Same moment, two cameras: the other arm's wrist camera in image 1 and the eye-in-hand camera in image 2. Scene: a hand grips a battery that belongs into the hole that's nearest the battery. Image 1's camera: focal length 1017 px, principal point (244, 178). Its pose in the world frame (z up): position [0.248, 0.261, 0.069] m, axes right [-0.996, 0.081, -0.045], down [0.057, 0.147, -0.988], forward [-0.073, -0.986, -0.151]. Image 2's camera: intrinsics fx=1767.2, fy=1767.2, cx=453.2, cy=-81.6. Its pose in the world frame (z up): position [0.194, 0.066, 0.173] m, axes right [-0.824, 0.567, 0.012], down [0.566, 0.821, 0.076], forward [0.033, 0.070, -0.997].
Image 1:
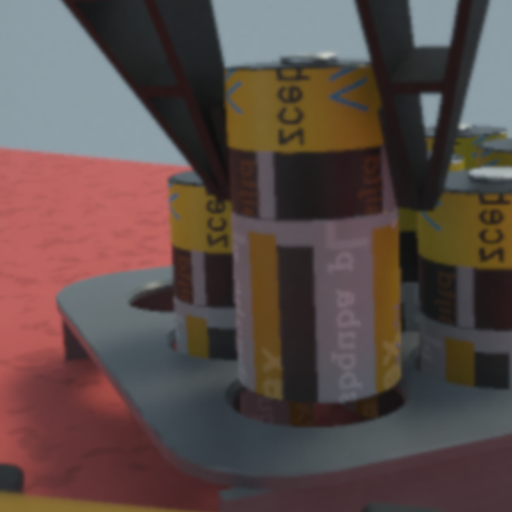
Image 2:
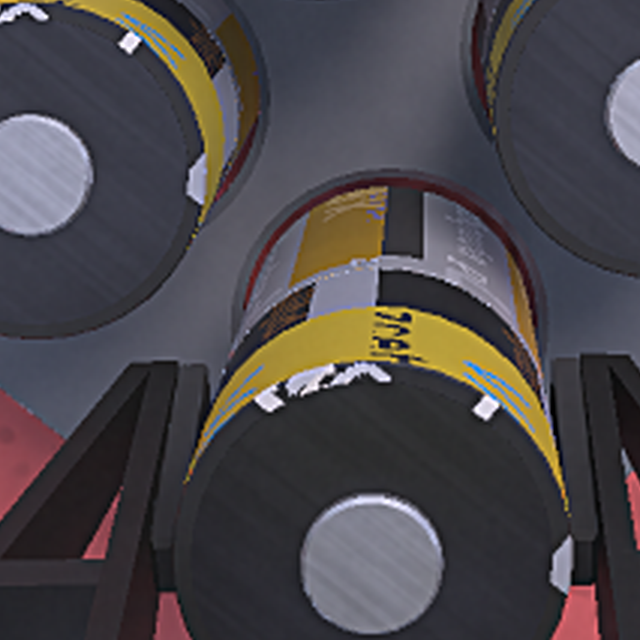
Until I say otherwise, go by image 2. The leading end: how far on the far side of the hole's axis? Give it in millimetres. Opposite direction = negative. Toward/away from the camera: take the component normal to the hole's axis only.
-0.9
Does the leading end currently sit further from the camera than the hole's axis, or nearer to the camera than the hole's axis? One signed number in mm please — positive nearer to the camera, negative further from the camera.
+0.9
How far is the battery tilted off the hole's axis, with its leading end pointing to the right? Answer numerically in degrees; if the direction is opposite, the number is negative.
0
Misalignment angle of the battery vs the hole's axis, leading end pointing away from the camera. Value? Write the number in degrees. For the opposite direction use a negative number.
0
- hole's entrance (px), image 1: (317, 390)
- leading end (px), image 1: (319, 374)
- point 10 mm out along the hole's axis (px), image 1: (315, 330)
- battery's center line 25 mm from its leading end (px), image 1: (314, 222)
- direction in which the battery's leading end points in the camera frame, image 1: [0.04, 0.99, 0.15]
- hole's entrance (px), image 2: (390, 325)
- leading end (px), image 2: (389, 324)
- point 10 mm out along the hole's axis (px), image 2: (387, 359)
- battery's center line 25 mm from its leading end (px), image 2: (382, 420)
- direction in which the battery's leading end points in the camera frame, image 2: [-0.01, -0.07, 1.00]
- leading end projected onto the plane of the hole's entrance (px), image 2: (390, 316)
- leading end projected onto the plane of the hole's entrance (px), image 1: (320, 389)
